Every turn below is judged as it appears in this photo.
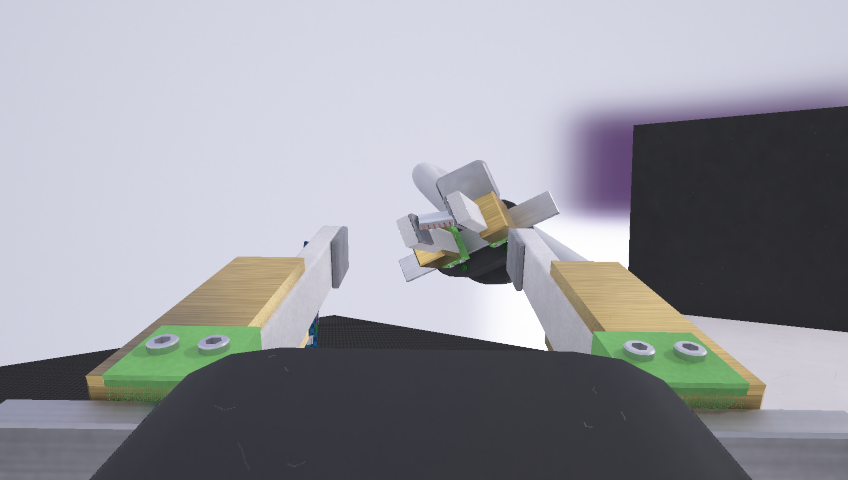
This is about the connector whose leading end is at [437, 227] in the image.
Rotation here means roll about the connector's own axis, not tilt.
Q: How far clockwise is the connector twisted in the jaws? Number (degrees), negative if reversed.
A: 20
